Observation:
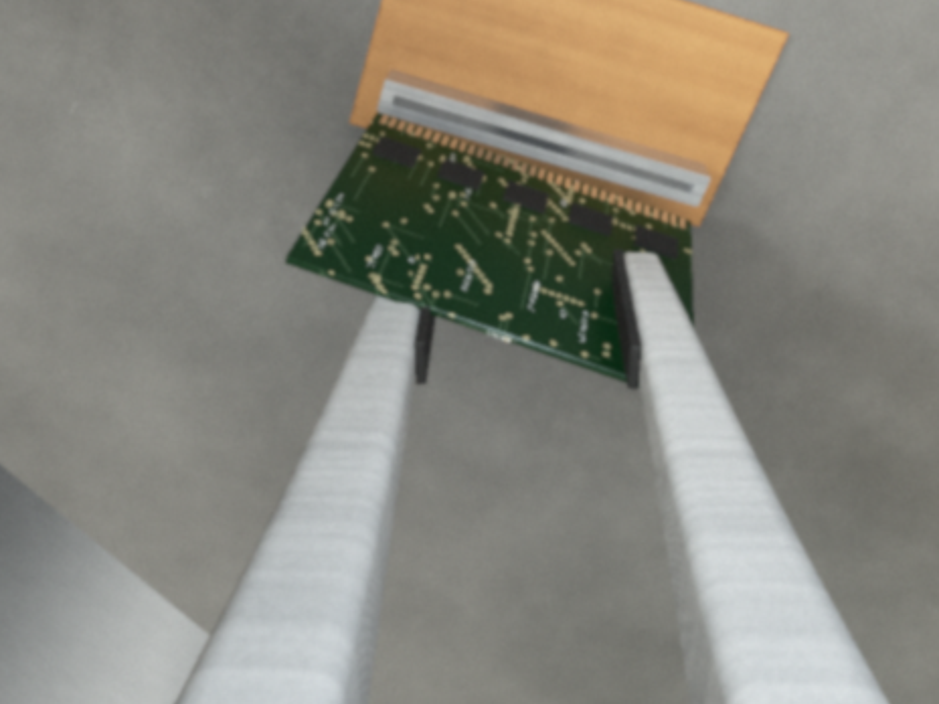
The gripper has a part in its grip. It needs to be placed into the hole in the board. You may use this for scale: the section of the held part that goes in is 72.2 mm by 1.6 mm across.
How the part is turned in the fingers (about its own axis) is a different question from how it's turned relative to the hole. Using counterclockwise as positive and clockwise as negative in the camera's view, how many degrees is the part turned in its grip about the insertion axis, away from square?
-16.0°

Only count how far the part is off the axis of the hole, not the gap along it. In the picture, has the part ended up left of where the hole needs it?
Yes

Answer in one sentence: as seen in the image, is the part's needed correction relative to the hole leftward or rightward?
Its needed correction is rightward.

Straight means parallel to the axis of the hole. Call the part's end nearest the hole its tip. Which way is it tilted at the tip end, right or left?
right

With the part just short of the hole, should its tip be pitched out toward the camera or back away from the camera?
Back away from the camera
